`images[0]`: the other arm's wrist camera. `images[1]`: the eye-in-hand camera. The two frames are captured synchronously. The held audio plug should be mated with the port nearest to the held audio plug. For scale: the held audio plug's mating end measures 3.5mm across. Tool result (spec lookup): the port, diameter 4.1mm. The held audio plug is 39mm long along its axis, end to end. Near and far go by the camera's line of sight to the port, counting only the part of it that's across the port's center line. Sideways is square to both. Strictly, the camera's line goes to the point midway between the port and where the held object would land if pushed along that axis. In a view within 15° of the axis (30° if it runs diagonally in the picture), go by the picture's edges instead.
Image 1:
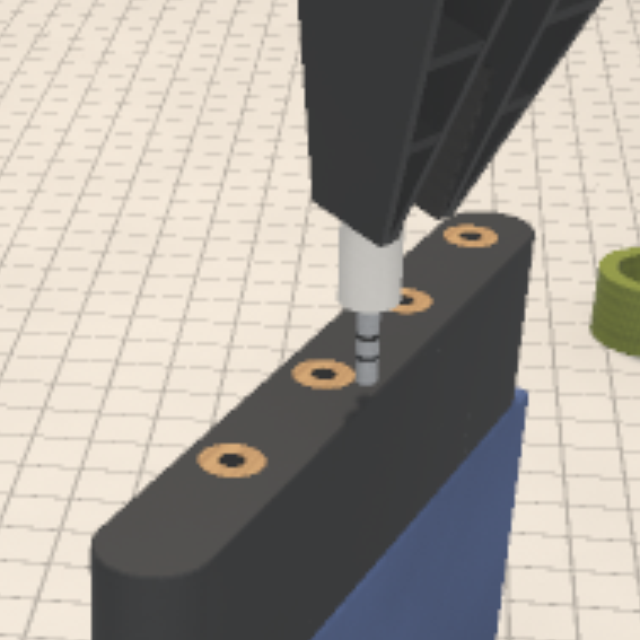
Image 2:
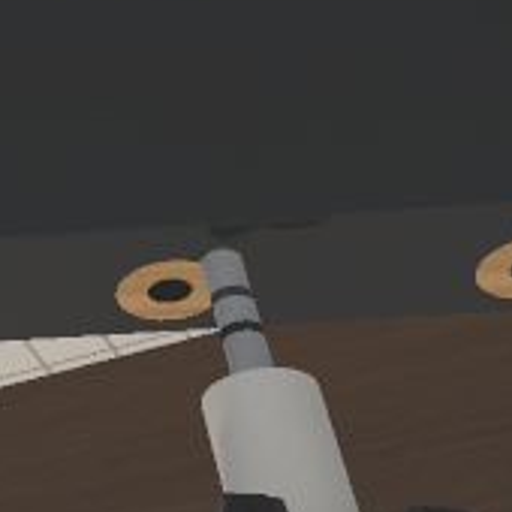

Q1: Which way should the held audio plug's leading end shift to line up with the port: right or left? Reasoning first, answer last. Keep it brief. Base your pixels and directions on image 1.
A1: Leading end at (366, 382), port at (323, 374)
Gap along the axis ≈ 2.4 mm
Pushed straight in, it lands at (364, 396)
Its miss has a component of 42.7 px right
Scale that way ≈ 6.42 px/mm
Offset = 42.7 / 6.42 = 6.7 mm
=> Left

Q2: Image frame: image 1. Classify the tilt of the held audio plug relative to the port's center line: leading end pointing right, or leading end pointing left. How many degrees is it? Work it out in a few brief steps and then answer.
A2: Leading end at (366, 382)
20 mm back along its center line: (370, 261)
If it were straight, that would be at (375, 261)
The difference has a component of 5.1 px left
At about 6.78 px/mm, that's 5.1 / 6.78 = 0.8 mm
Its back end leans asin(0.8 / 20) = 2° that way, so its leading end points right
=> 2° right

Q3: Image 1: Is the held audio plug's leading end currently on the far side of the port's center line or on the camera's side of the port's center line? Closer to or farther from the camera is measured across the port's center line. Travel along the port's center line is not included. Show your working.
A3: Image 1: leading end at (366, 382), port at (323, 374)
Image 2: leading end at (219, 256), port at (170, 290)
Let g be the gap along the axis, d the offset away from image 1's camera, and s the offset to the right in image 1
s ≈ 6.7 mm
In image 1 it looks -0.9 mm out along the axis: 0.89 g + 0.45 d - 0.01 s = -0.9
In image 2 it looks 4.8 mm across the axis (right is positive): -0.97 d - 0.24 s = 4.8
Solving: g = 2.4 mm, d = -6.6 mm
=> Camera's side

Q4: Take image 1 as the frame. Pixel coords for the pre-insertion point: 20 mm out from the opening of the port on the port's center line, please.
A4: (331, 255)

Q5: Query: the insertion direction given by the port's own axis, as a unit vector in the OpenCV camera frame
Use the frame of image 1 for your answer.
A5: [-0.01, 0.83, 0.56]

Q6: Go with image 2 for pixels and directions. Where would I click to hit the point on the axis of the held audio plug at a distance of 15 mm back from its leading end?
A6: (262, 407)

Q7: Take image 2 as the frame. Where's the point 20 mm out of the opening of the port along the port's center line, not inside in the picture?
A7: (214, 486)

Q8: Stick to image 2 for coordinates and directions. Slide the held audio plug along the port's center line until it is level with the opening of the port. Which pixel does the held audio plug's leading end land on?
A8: (213, 234)

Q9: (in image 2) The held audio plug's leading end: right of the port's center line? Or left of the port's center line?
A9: Right
